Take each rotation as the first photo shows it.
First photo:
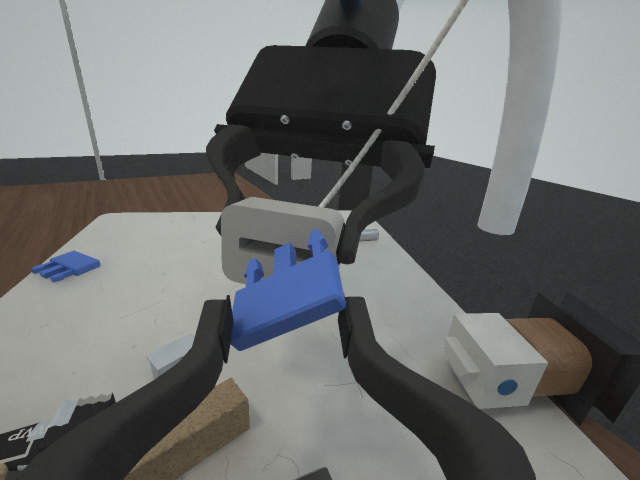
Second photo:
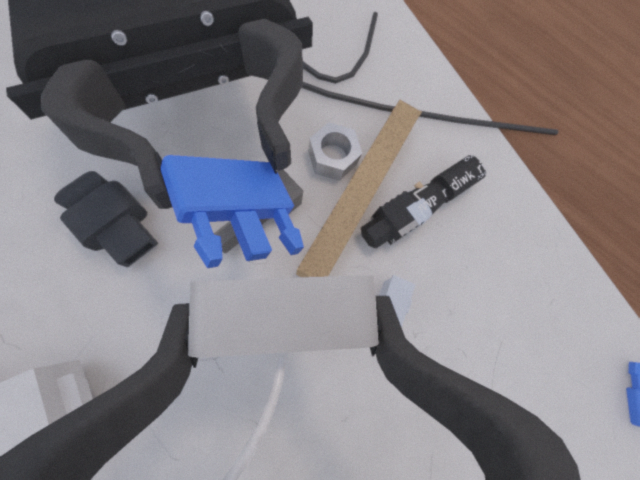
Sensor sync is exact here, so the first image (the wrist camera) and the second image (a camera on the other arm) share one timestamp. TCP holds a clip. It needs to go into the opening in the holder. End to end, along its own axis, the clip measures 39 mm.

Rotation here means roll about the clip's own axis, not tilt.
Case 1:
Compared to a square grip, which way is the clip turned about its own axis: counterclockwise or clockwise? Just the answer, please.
Counterclockwise
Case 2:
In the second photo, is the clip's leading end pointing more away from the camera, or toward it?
Toward
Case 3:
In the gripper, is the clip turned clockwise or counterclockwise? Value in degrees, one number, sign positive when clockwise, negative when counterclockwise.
-30
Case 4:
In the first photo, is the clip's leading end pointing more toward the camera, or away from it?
Away
